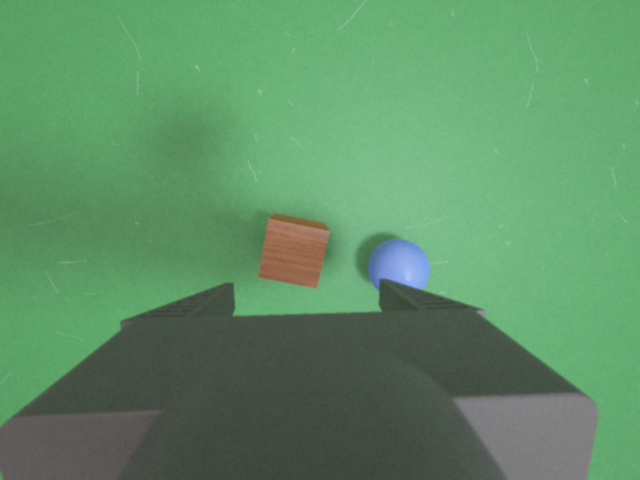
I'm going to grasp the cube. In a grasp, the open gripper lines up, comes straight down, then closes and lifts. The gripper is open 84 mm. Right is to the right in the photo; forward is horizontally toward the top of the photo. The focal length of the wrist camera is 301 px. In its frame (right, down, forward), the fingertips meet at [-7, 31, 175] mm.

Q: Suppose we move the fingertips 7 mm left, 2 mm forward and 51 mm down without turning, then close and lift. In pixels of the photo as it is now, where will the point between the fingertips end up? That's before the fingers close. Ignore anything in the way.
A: [297, 266]

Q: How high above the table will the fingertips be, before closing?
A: 28 mm

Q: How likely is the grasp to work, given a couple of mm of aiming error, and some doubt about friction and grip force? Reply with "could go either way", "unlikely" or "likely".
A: likely

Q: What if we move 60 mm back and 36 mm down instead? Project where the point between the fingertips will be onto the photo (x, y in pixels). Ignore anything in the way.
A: [307, 353]

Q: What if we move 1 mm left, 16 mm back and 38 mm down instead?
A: [306, 295]
